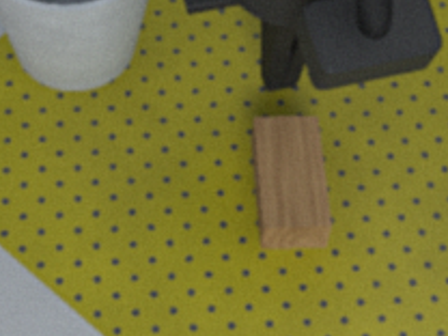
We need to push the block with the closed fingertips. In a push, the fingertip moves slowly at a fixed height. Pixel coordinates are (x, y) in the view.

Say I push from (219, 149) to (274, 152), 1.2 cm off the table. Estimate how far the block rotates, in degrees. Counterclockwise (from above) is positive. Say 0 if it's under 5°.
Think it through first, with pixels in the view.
In the view, it goes mostly right.
The center of mass is at (289, 181).
The push's line passes above the center of mass.
Pushing right, above the center of mass, turns it clockwise.
Answer: -25
